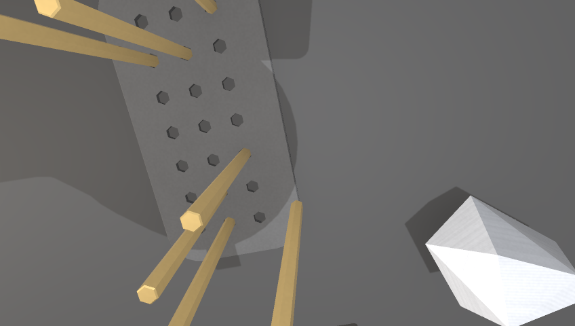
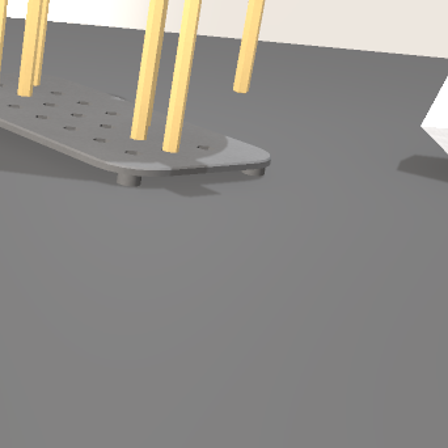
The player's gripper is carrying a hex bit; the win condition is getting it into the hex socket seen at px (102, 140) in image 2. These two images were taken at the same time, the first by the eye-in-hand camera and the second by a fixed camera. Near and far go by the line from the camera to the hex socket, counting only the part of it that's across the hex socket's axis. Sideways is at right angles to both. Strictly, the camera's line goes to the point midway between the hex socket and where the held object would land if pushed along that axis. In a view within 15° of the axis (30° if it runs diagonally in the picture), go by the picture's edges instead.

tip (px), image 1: [297, 205]
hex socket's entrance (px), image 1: [191, 197]
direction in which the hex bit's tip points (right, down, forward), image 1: [0.09, -0.35, 0.93]
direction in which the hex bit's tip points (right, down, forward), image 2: [-0.07, 0.86, 0.50]
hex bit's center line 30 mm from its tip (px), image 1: [287, 278]
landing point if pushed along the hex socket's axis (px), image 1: [296, 193]
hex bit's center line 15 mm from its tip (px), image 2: [252, 26]
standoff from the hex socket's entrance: 10.9 mm

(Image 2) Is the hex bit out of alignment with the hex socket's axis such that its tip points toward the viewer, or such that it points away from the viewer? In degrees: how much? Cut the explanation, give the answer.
away, 8.4°

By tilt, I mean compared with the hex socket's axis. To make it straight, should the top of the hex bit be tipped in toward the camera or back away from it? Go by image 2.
It should be tipped 8.4 degrees back away from the camera.
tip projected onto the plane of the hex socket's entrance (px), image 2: [232, 138]
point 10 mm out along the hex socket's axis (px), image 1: [180, 209]
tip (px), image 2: [240, 91]

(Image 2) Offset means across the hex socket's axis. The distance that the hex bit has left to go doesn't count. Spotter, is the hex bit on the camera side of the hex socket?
No

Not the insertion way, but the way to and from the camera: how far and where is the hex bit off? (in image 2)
19.7 mm too far from the camera

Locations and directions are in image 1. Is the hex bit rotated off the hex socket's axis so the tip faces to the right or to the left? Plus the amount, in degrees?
right, 0.4°
